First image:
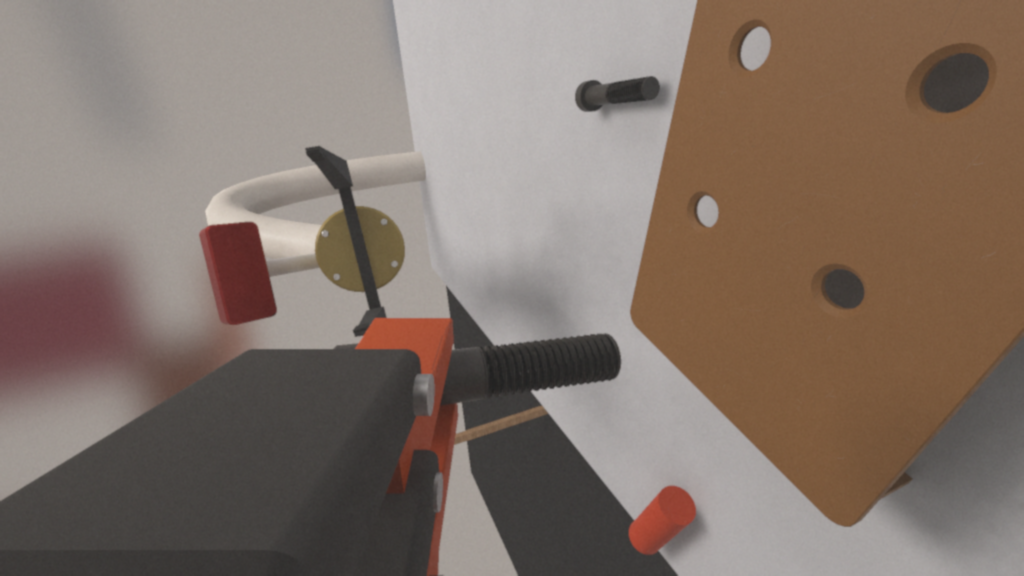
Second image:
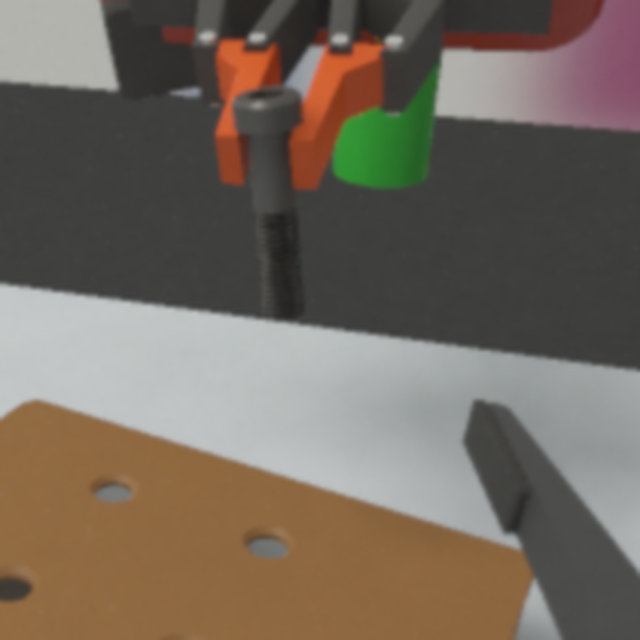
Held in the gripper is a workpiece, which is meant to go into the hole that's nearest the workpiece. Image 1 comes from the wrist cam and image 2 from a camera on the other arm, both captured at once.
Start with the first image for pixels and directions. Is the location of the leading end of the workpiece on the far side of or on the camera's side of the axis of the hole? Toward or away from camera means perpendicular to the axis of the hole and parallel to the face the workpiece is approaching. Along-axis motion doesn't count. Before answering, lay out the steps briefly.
The first image: leading end at [609, 356], hole at [837, 290]
The second image: leading end at [284, 314], hole at [268, 541]
Let g be the gap along the axis, d the offset away from the first image's camera, and s the offset downward in the first image
s ≈ -1.2 mm
In the first image it looks 49.0 mm out along the axis: 0.59 g + 0.81 d = 49.0
In the second image it looks 63.9 mm out along the axis: 0.8 g - 0.52 d + 0.29 s = 63.9
Solving: g = 81.2 mm, d = 1.4 mm
So: Far side
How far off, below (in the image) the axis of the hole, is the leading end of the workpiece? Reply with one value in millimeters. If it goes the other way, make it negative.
-1.2
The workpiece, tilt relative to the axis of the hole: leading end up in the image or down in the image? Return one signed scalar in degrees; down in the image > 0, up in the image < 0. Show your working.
Leading end at [609, 356]
30 mm back along its center line: [493, 371]
If it were straight, that would be at [497, 390]
The difference has a component of 19.3 px up in the image
At about 4.48 px/mm, that's 19.3 / 4.48 = 4.3 mm
Its rear end leans asin(4.3 / 30) = 8° that way, so its leading end points down in the image
So: 8
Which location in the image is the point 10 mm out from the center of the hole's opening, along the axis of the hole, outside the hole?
[815, 297]
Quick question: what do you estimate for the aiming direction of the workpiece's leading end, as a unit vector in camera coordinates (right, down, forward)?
[0.94, -0.06, 0.33]
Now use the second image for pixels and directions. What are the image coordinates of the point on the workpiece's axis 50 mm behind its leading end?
[270, 146]
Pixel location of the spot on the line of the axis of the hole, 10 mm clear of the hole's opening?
[270, 515]
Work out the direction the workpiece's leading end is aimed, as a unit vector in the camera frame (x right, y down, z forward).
[0.13, 0.90, 0.42]
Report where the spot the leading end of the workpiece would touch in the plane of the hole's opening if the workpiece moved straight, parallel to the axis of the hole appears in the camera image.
[267, 545]
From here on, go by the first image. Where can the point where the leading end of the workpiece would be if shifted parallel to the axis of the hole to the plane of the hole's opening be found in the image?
[831, 288]
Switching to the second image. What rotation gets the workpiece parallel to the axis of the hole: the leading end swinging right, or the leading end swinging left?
Left
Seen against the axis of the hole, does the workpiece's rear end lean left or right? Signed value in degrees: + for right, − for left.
-8
